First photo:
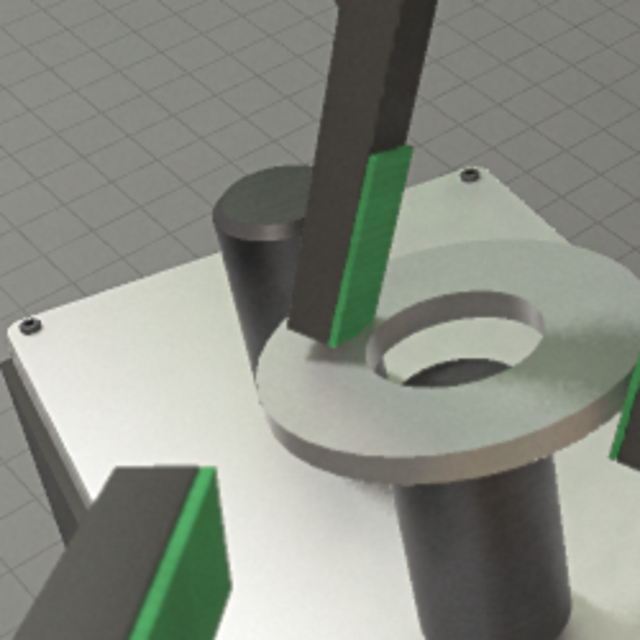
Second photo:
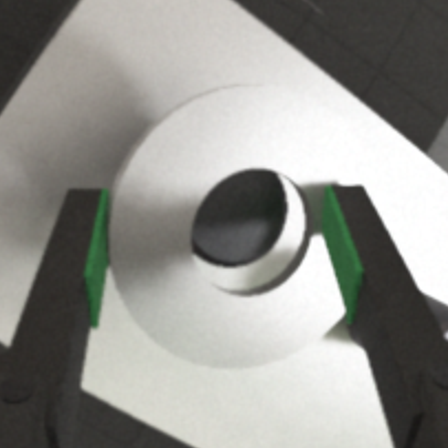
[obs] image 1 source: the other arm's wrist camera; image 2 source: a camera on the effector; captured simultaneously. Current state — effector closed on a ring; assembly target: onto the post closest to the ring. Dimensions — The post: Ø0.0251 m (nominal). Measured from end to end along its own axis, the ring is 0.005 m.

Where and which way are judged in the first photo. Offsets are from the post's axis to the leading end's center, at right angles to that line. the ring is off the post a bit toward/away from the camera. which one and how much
away, 2.5 mm
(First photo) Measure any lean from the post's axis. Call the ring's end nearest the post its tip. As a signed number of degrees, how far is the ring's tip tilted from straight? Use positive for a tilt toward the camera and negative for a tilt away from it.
+4°
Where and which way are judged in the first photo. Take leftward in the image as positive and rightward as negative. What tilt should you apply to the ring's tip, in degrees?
3°
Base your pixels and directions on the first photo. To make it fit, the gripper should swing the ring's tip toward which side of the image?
Left
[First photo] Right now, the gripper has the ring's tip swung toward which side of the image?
Right
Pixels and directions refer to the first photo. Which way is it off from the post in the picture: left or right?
Right
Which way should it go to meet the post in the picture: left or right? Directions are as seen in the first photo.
Left
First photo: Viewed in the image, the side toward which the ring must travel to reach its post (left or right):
Left
